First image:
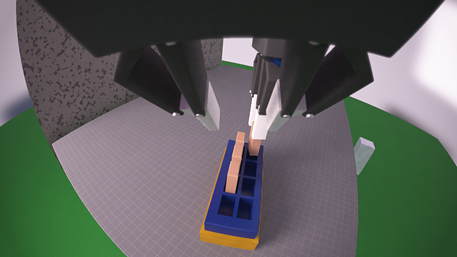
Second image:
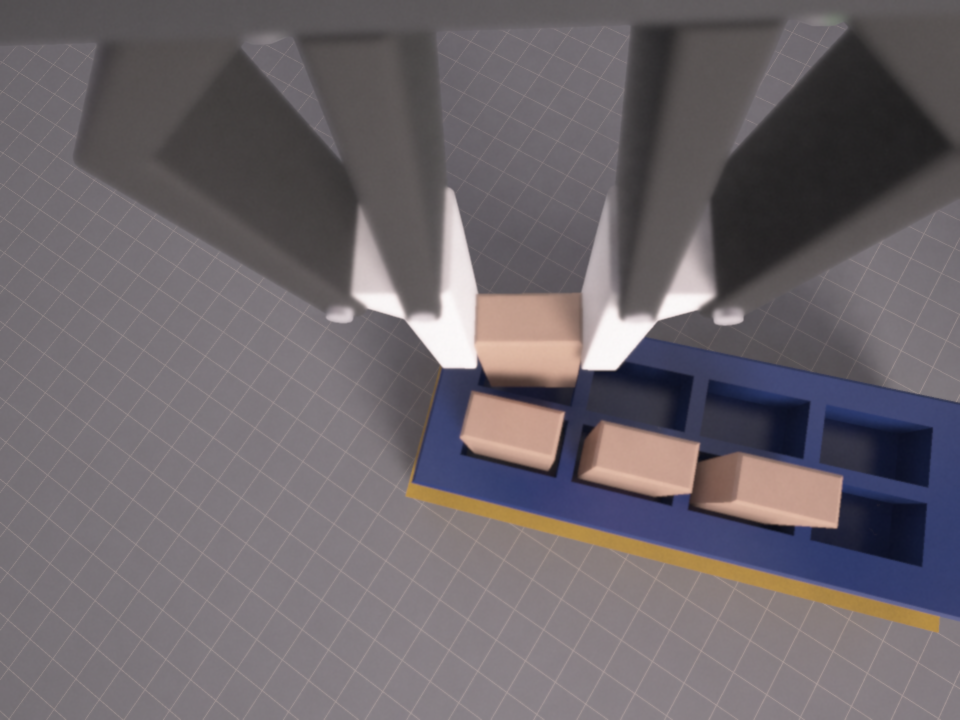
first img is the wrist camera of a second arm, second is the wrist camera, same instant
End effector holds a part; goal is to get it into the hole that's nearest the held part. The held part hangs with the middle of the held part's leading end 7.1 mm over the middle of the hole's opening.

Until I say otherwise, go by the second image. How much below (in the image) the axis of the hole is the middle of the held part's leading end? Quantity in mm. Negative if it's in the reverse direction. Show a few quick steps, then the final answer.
Tip at (533, 366), hole at (530, 368)
Gap along the axis ≈ 7.1 mm
Pushed straight in, it lands at (532, 371)
Its miss has a component of 2.9 px down in the image
Scale that way ≈ 2.86 px/mm
Offset = 2.9 / 2.86 = 1.0 mm
=> 1.0
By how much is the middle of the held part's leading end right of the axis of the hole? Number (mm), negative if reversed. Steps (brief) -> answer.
Tip at (533, 366), hole at (530, 368)
Gap along the axis ≈ 7.1 mm
Pushed straight in, it lands at (532, 371)
Its miss has a component of 2.4 px right
Scale that way ≈ 2.94 px/mm
Offset = 2.4 / 2.94 = 0.8 mm
=> 0.8
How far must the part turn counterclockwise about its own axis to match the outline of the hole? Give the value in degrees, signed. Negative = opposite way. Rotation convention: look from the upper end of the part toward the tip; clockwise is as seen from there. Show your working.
Across its tip, its midline runs from (495, 366) to (571, 366)
Matched to the hole, that would run from (496, 359) to (570, 374)
So it's rolled about 12° counterclockwise
=> -12
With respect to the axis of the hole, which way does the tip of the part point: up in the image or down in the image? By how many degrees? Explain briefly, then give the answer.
Tip at (533, 366)
50 mm back along its center line: (528, 319)
If it were straight, that would be at (535, 320)
The difference has a component of 1.7 px up in the image
At about 3.84 px/mm, that's 1.7 / 3.84 = 0.4 mm
Its upper end leans asin(0.4 / 50) = 0° that way
=> 0°
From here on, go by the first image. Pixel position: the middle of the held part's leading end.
(252, 150)
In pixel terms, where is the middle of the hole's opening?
(252, 153)
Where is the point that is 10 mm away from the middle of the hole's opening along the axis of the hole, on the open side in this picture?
(253, 149)
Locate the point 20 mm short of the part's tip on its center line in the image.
(254, 141)
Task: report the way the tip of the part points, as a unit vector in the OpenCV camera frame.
[-0.09, 0.85, 0.52]
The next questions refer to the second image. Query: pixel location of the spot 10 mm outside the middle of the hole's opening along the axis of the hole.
(530, 361)
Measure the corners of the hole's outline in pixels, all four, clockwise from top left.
(490, 332), (583, 352), (571, 406), (477, 385)
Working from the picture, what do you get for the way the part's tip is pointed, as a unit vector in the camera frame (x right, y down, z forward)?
[0.11, 0.25, 0.96]
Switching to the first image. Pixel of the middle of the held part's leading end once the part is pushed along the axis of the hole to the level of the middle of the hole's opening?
(251, 153)
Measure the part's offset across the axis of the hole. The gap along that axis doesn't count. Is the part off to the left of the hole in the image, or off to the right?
It's off to the left.
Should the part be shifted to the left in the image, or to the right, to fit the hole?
It should be shifted to the right.
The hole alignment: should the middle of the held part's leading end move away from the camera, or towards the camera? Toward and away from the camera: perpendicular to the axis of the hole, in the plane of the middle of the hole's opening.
Away
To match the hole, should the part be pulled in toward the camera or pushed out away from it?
Pushed out
